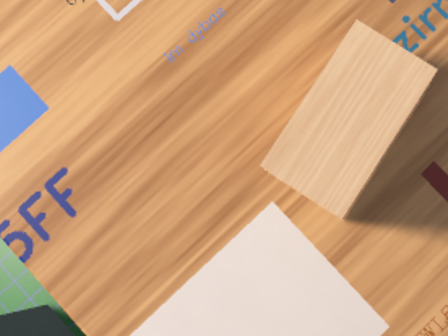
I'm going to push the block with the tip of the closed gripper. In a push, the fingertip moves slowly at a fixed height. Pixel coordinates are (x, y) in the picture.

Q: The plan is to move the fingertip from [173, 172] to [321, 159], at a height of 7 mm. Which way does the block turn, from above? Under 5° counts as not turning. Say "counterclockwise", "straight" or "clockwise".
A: counterclockwise
